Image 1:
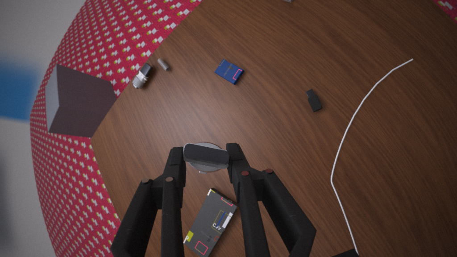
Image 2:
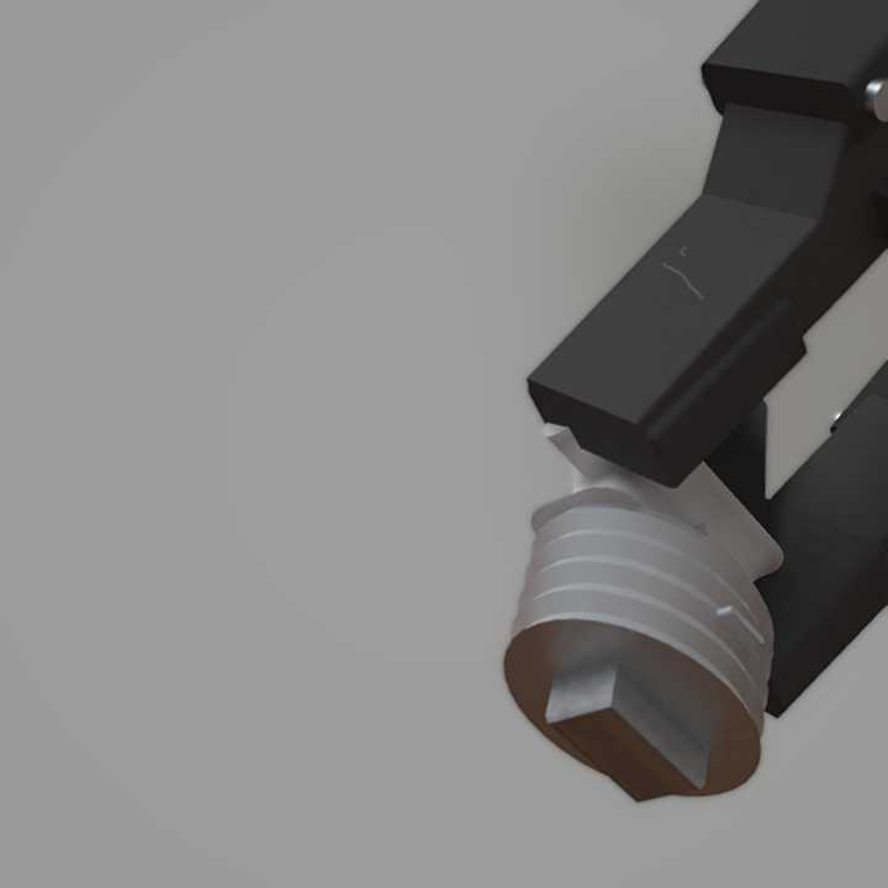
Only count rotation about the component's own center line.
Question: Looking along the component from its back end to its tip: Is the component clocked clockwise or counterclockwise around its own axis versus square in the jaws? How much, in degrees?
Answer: Clockwise, 15.7°
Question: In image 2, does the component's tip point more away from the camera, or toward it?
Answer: Toward
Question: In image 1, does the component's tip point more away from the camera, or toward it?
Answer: Away
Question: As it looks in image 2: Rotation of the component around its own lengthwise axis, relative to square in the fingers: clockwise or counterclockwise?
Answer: Counterclockwise
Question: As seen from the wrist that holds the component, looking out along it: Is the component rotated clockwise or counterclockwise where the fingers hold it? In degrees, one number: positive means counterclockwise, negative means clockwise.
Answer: -15.7
